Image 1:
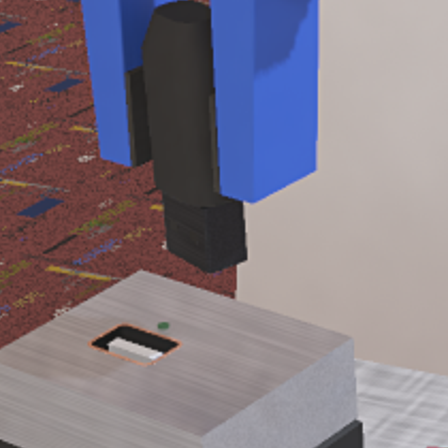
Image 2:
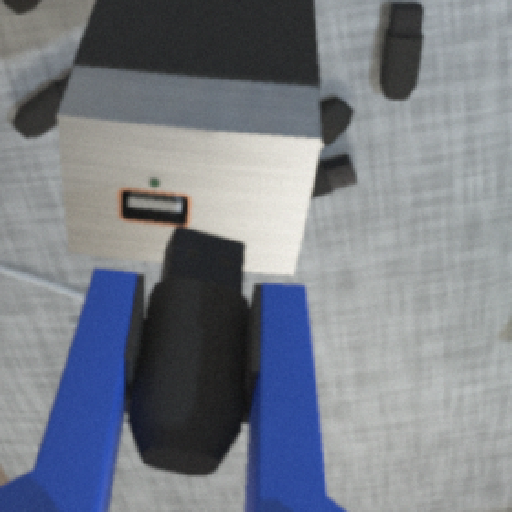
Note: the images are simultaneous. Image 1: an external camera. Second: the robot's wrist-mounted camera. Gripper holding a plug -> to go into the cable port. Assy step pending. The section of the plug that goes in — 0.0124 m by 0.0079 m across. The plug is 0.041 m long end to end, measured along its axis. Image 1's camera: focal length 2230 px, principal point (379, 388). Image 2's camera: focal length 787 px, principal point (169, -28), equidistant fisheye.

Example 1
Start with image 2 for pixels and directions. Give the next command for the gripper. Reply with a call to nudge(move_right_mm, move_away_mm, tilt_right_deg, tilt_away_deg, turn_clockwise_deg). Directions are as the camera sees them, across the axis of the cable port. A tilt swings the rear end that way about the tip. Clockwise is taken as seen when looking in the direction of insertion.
nudge(-9.9, 8.5, 0, 0, -14)
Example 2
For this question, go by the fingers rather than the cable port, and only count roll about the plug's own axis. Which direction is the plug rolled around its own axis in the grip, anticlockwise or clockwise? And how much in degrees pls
Clockwise, 14 deg
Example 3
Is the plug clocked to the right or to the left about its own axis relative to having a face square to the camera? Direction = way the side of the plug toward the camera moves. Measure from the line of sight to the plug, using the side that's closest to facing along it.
Right
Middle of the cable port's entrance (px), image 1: (134, 344)
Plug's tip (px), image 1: (207, 255)
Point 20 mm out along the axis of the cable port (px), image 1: (122, 232)
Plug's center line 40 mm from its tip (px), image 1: (186, 15)
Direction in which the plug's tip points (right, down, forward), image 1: [0.04, 0.87, 0.49]
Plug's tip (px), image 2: (204, 247)
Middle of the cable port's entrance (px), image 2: (154, 207)
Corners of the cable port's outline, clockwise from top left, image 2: (120, 189), (189, 196), (187, 225), (121, 218)
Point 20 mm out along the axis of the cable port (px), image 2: (139, 289)
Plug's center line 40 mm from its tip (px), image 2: (180, 458)
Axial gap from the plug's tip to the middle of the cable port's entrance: 15.4 mm
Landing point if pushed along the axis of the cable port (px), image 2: (211, 184)
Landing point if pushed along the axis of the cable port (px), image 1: (215, 340)
